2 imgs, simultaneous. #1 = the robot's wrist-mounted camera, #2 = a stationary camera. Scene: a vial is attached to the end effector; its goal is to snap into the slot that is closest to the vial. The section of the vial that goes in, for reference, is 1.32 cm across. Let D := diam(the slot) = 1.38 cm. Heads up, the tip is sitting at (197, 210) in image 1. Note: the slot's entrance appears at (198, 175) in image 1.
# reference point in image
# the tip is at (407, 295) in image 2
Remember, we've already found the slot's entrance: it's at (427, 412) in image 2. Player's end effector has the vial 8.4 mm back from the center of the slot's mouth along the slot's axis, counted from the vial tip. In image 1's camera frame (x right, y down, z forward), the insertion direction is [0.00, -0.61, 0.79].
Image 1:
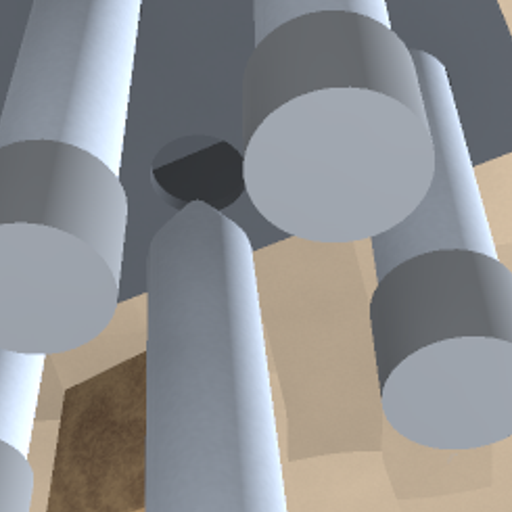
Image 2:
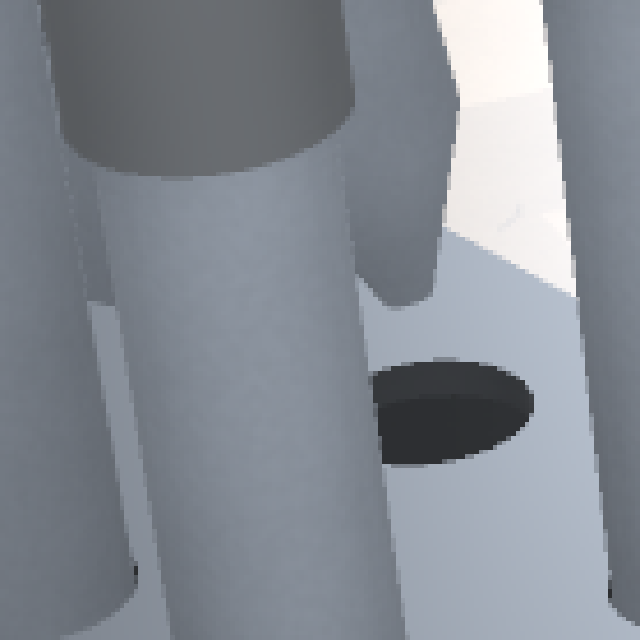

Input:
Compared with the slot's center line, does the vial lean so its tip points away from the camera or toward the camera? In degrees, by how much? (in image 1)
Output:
Away, 8°
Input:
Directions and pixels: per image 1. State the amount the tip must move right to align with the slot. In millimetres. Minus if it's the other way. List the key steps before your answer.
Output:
Tip at (197, 210), slot at (198, 175)
Gap along the axis ≈ 8.4 mm
Pushed straight in, it lands at (198, 173)
Its miss has a component of 0.5 px left
Scale that way ≈ 7.09 px/mm
Offset = 0.5 / 7.09 = 0.1 mm
Final answer: 0.1
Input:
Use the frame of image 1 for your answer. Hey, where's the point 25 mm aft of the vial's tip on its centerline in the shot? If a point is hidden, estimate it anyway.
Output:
(203, 317)
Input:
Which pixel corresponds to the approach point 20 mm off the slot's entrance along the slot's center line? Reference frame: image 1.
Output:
(195, 267)
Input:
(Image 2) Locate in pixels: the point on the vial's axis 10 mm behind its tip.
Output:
(365, 152)
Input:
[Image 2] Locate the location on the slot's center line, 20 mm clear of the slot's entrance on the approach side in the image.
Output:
(388, 127)
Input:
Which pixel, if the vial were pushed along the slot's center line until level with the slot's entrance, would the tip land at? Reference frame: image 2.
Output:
(423, 413)
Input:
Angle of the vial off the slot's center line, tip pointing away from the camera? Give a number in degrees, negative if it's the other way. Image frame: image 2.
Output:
-2
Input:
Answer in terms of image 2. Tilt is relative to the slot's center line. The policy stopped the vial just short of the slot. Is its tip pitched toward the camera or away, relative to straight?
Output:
Its tip is pitched toward the camera.
